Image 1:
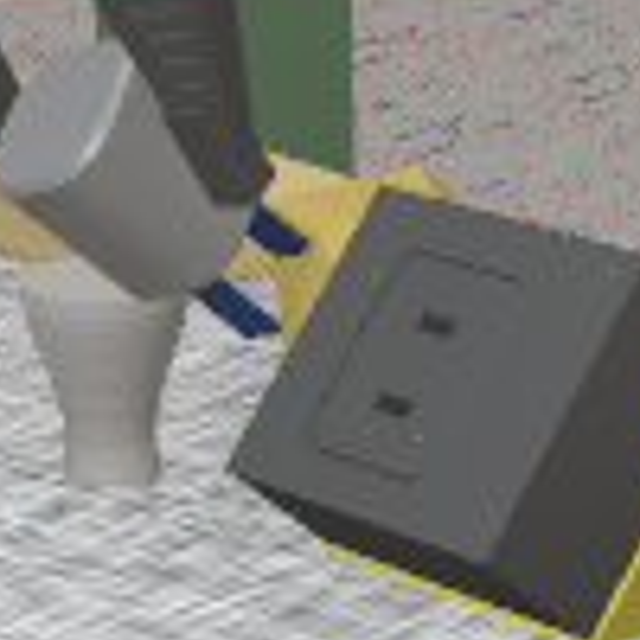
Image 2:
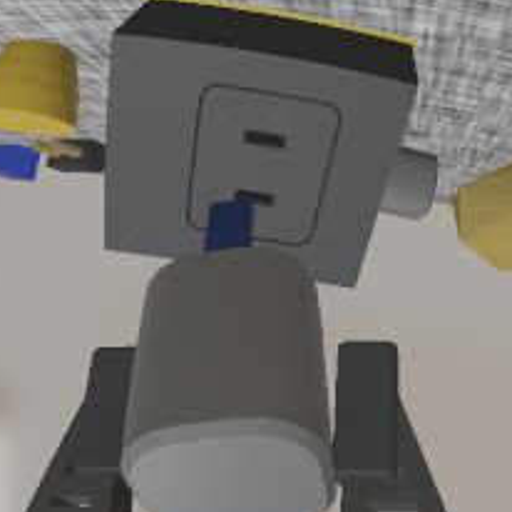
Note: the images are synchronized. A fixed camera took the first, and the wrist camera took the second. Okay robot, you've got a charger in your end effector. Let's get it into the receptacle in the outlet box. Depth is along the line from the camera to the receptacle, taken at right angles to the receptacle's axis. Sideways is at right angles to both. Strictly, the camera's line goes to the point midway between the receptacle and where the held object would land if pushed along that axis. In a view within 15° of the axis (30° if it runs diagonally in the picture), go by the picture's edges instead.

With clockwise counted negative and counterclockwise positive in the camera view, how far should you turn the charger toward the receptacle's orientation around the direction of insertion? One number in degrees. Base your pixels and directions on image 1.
-17°
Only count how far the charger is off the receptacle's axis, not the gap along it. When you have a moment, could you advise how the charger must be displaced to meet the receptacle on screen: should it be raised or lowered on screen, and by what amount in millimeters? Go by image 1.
Raised, 3 mm
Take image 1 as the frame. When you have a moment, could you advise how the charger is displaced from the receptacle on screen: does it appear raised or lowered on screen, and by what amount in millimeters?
Lowered, 3 mm
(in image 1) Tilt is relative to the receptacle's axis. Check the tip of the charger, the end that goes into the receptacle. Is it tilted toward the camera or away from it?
Toward the camera
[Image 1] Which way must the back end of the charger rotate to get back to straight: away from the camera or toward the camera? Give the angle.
Toward the camera, 7°
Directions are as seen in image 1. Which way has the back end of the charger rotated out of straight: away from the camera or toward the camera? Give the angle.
Away from the camera, 7°
